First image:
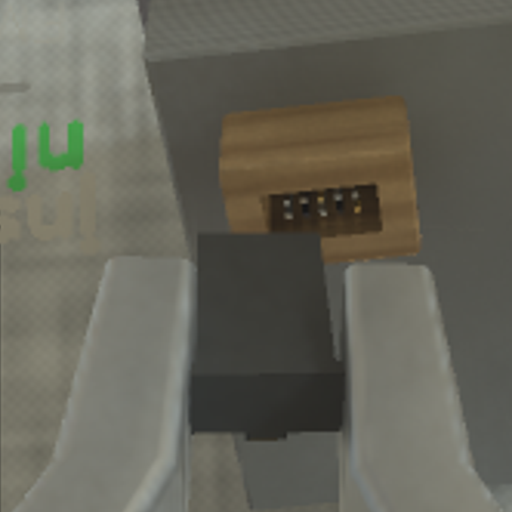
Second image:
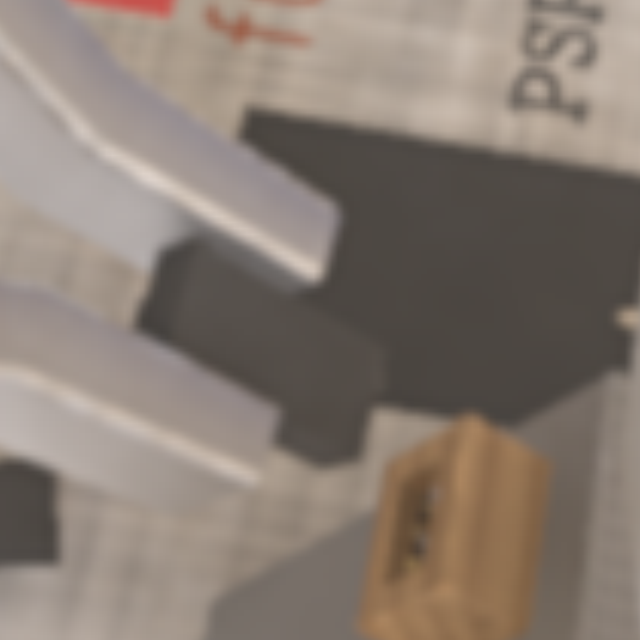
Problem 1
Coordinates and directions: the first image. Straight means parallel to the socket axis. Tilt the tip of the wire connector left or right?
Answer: Right

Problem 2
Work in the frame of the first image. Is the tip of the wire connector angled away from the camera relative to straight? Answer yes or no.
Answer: yes

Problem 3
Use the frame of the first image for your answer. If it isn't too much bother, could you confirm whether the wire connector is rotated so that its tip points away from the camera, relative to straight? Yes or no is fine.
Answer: Yes

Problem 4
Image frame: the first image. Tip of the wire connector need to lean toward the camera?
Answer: Yes

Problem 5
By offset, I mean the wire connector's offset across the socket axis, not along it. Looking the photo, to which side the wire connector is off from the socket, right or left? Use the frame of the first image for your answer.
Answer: Left

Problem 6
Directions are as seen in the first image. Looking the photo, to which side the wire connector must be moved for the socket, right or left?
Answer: Right

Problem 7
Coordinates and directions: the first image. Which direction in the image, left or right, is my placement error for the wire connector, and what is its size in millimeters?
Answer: Left, 7.1 mm

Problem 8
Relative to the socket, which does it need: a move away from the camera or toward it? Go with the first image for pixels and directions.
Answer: away

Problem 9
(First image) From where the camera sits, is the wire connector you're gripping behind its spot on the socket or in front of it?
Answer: In front

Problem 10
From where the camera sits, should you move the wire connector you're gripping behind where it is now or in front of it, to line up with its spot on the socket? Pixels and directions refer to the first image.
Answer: Behind

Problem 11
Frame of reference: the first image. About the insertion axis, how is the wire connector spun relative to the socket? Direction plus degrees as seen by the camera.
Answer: CW 10.0°
